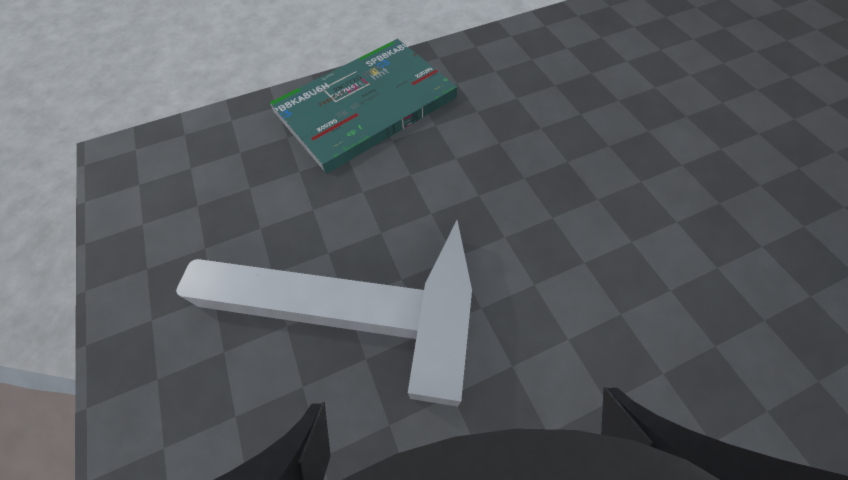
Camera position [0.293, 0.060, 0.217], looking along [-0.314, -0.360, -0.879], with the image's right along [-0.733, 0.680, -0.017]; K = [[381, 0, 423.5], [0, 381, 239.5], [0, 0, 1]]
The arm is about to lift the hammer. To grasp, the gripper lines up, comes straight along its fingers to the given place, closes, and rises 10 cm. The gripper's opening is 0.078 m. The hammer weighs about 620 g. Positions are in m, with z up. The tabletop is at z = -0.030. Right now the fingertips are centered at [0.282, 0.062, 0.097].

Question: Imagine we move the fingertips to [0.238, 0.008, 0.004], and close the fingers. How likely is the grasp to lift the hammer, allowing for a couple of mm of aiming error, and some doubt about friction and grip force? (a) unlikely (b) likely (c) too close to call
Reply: c
